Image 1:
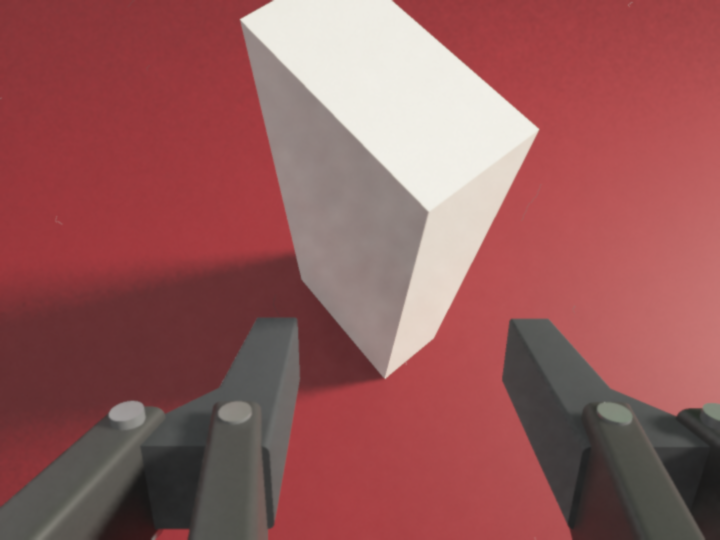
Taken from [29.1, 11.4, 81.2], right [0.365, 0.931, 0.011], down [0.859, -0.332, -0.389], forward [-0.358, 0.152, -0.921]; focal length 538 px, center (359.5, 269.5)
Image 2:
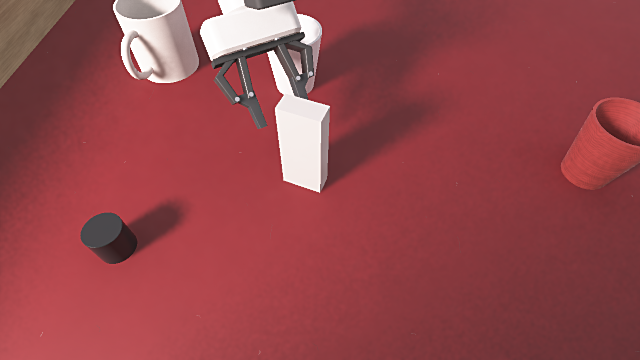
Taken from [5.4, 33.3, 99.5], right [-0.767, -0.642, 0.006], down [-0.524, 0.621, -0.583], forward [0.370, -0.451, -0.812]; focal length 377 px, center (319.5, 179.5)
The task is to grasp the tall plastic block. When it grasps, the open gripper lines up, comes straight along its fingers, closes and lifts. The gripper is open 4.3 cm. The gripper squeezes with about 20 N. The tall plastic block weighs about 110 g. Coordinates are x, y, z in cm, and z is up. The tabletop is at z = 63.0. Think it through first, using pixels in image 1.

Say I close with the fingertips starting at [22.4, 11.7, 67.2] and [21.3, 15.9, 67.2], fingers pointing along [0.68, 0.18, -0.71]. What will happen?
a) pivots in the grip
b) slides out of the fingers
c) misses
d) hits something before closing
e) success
Open fingertips: [279, 258] and [397, 181]
Their height above the table: 4.2 cm
Way in: clear.
The fingers overlap it by 1.9 cm from their tips.
Width at the pads: 2.1 cm
Once gripped, the pads press on it head-on.
Weight: about 110 g
Center of mass: [371, 235]
The pads can hold that.
Answer: e
